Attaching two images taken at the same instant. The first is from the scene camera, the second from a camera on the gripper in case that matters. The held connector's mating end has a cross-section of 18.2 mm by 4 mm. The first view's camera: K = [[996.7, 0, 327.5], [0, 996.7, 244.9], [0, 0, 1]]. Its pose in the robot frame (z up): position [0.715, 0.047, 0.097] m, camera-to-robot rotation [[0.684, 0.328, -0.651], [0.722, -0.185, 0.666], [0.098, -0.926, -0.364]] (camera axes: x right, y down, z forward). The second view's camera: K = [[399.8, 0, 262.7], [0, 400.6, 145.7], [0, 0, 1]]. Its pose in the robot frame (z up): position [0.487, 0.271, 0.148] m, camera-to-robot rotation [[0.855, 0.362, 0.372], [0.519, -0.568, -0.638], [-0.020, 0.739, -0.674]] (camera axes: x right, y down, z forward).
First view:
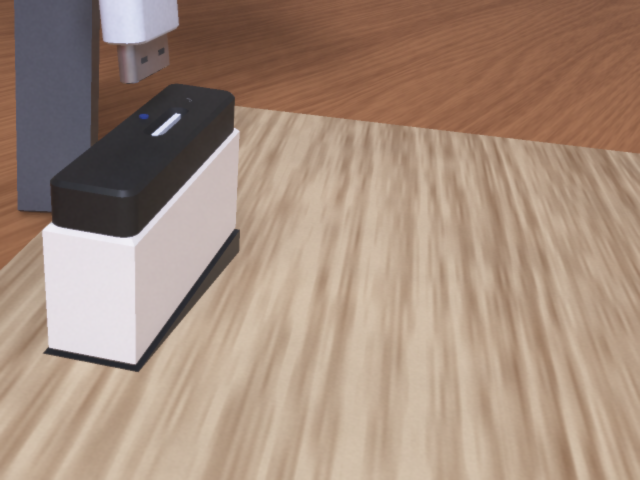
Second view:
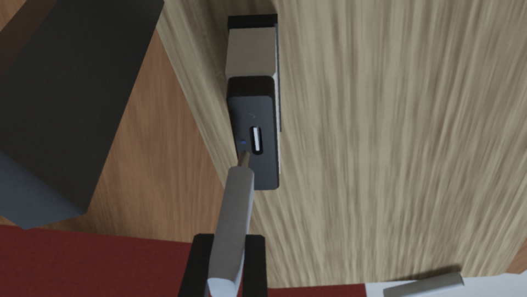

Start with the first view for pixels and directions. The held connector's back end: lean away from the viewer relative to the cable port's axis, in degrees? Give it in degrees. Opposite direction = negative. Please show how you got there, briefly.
Tip at [145, 73]
10 mm back along its center line: [141, 25]
If it were straight, that would be at [145, 26]
The difference has a component of 0.8 px away from the viewer
At about 1.27 px/mm, that's 0.8 / 1.27 = 0.6 mm
Its back end leans asin(0.6 / 10) = 3° that way, so its tip points toward the viewer
Final answer: 3

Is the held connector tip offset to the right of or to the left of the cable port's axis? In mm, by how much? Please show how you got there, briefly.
Tip at [145, 73], cable port at [166, 120]
Gap along the axis ≈ 10.3 mm
Pushed straight in, it lands at [146, 119]
Its miss has a component of 20.4 px to the left
Scale that way ≈ 4.73 px/mm
Offset = 20.4 / 4.73 = 4.3 mm
Final answer: Left, 4.3 mm

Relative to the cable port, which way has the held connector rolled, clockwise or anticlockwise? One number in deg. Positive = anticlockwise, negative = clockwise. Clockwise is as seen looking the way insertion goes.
-4

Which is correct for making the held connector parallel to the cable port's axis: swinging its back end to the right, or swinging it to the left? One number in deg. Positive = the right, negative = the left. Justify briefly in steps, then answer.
Tip at [145, 73]
10 mm back along its center line: [141, 25]
If it were straight, that would be at [145, 26]
The difference has a component of 4.2 px to the left
At about 4.95 px/mm, that's 4.2 / 4.95 = 0.8 mm
Its back end leans asin(0.8 / 10) = 5° that way, so its tip points to the right
Final answer: 5
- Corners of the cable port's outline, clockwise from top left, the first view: [139, 133], [171, 106], [191, 109], [161, 136]
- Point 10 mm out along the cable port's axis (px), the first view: [166, 75]
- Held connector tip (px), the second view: [245, 164]
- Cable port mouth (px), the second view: [256, 141]
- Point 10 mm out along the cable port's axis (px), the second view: [255, 162]
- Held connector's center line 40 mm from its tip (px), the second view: [226, 265]
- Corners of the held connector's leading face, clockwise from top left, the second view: [239, 149], [250, 150], [250, 178], [240, 177]
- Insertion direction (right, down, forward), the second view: [0.01, -0.80, 0.60]
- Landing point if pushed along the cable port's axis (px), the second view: [246, 143]

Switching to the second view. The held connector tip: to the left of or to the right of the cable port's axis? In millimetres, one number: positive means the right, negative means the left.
-4.0

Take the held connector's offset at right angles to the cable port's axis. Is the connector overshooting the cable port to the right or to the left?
left
